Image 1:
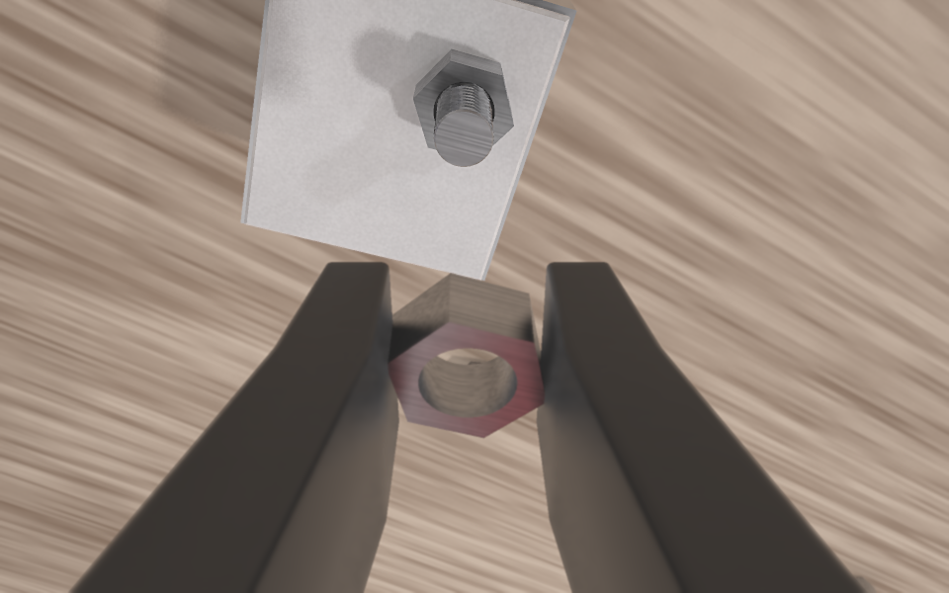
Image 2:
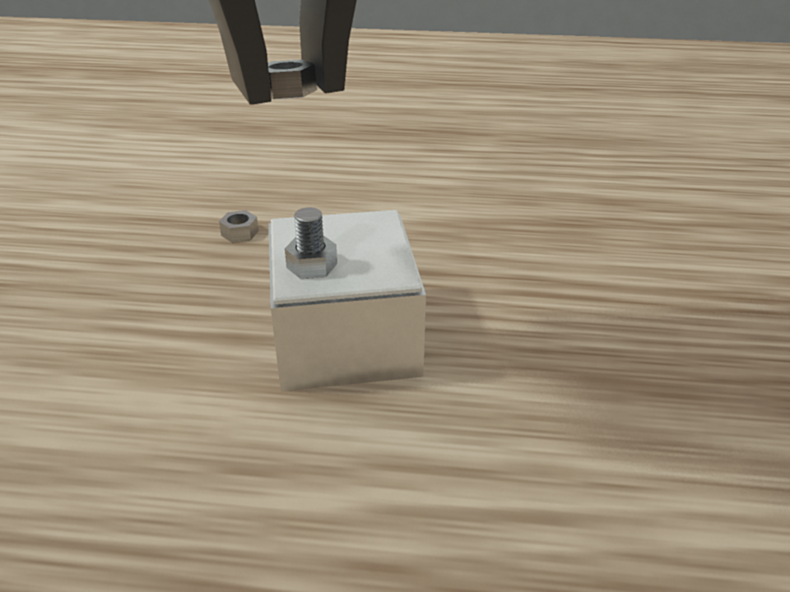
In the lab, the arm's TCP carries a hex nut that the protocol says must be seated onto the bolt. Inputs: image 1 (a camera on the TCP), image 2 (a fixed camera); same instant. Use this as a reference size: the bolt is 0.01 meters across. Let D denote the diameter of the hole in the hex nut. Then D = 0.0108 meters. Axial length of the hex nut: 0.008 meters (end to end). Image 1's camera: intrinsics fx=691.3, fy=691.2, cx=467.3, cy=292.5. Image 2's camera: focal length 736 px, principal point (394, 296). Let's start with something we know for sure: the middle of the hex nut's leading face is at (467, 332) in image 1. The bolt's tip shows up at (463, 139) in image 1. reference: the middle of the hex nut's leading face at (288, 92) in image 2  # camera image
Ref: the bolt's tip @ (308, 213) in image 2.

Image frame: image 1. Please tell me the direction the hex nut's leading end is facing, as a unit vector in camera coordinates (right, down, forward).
[0.00, -0.63, 0.78]
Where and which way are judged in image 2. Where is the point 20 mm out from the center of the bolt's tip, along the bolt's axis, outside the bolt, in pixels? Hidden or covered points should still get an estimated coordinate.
(304, 160)
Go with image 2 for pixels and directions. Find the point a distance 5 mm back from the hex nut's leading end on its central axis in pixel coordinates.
(287, 76)
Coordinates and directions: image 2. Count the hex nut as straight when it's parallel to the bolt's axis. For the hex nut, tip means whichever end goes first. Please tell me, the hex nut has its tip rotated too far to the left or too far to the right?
Too far to the right.
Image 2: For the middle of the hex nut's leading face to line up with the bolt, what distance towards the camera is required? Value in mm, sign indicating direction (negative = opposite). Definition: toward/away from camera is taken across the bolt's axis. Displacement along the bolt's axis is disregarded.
8.4
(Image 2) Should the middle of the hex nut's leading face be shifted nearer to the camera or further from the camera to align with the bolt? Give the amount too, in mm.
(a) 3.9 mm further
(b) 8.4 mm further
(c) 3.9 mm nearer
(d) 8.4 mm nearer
d
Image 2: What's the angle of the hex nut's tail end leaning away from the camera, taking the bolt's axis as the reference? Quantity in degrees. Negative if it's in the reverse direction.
6
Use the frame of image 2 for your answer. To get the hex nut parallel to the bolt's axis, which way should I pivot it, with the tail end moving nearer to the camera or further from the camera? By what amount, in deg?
Nearer, 6 deg
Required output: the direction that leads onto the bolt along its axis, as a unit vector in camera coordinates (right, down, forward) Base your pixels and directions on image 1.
[0.00, -0.54, 0.84]
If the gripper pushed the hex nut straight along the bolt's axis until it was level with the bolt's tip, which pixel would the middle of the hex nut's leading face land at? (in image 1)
(468, 191)
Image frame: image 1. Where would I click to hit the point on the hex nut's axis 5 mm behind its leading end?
(467, 361)
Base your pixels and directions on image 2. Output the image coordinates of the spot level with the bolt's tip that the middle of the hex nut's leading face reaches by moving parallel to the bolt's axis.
(298, 202)
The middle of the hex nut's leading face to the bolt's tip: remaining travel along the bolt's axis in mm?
40.0 mm
